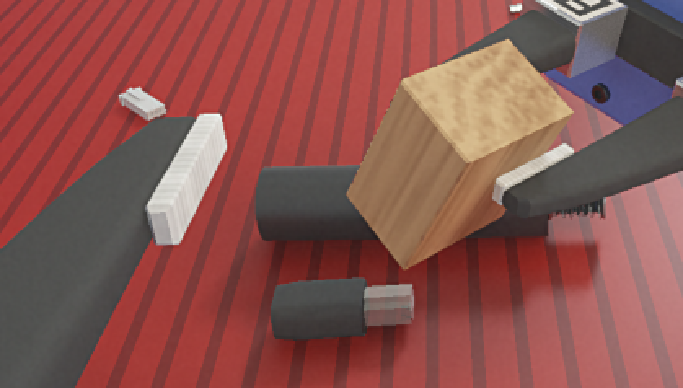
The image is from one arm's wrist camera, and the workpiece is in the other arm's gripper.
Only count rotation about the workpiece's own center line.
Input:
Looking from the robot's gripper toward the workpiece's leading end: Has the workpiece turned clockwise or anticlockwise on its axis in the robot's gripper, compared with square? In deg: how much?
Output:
anticlockwise, 18°
